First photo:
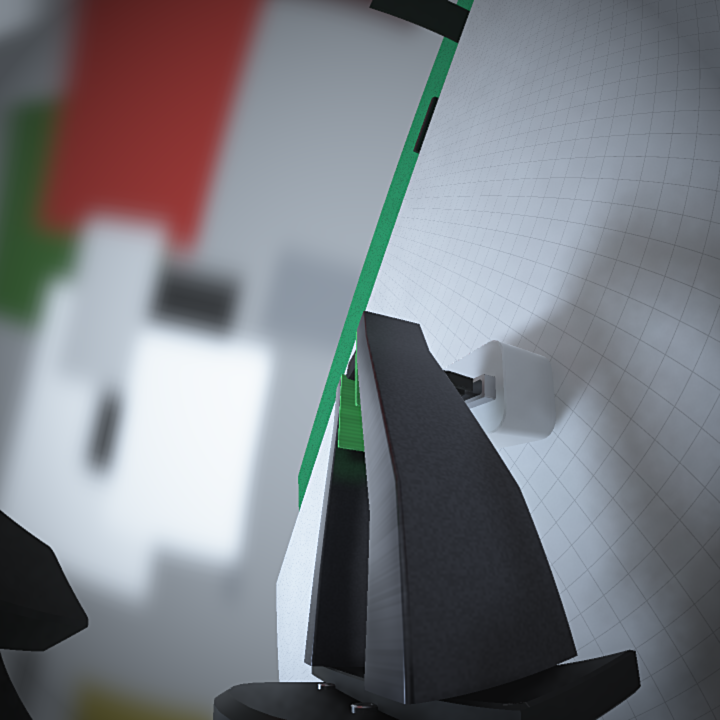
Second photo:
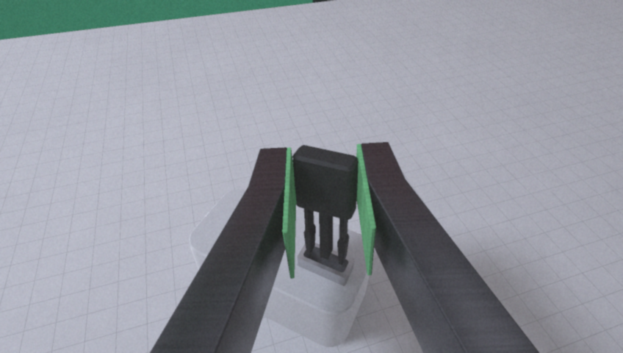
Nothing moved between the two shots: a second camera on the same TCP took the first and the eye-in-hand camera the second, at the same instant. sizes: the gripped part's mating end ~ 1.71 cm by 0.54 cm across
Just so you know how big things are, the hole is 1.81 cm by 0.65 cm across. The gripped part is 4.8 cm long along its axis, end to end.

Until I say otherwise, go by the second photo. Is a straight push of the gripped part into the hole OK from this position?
No. Swing the gripped part's rear end 3° right and 6° toward the camera, pivoting on its tip. Roll it 3° clockwise, as seen from its rear end. Then guide it straight in.
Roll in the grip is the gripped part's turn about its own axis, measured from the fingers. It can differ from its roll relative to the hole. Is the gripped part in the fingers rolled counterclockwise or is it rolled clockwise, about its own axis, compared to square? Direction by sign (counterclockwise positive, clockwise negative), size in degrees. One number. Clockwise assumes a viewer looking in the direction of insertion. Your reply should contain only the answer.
-24
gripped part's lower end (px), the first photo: (463, 390)
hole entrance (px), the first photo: (468, 391)
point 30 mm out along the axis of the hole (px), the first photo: (406, 378)
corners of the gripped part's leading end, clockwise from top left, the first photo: (454, 390), (473, 378), (472, 390), (454, 401)
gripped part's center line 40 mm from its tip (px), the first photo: (373, 365)
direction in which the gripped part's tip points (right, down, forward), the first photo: [0.95, 0.26, 0.15]
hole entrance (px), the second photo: (325, 258)
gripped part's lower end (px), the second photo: (326, 254)
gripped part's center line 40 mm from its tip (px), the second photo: (325, 175)
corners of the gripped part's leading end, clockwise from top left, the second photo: (311, 243), (347, 254), (342, 265), (306, 253)
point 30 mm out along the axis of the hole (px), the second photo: (329, 210)
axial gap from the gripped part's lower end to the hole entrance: 0.0029 m
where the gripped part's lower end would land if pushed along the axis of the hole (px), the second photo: (326, 258)
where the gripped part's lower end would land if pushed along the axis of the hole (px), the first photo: (468, 391)
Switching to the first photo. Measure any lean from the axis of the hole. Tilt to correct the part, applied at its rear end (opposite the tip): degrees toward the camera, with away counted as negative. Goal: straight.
7°
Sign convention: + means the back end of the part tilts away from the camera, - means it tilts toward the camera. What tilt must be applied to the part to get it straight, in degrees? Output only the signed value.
-7
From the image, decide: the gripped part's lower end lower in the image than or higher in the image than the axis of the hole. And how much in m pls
higher, 0.0002 m
